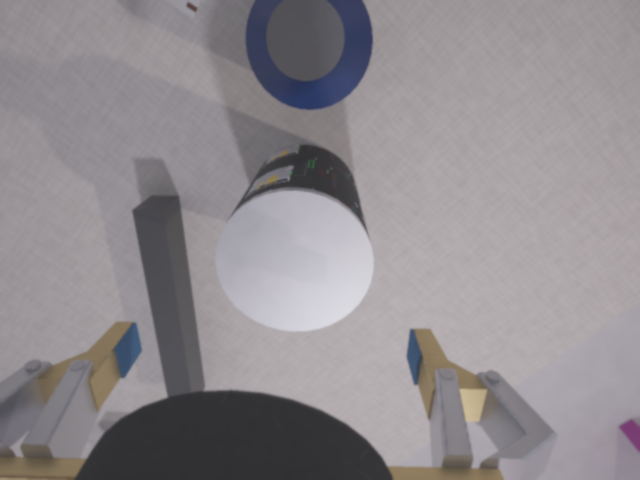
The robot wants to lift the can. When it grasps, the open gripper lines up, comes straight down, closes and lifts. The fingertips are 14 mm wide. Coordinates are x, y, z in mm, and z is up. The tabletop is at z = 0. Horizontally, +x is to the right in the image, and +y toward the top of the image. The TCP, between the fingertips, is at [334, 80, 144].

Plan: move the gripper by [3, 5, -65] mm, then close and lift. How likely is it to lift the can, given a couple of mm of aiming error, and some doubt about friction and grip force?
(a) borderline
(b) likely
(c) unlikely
b

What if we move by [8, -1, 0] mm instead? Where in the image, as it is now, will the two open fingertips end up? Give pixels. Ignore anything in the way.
[158, 337] and [426, 344]

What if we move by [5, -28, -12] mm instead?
[172, 369] and [407, 375]
